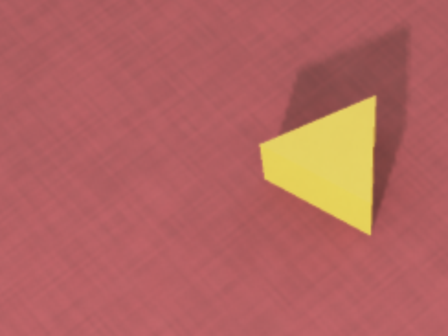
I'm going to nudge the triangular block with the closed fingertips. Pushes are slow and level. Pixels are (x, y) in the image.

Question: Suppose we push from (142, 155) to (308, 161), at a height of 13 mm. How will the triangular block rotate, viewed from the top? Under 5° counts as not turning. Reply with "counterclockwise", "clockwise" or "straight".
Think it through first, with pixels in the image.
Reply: In the image, it goes mostly right.
The center of mass is at (336, 164).
The push's line passes through the center of mass.
Pushing right, through the center of mass, slides it with almost no turn.
Answer: straight
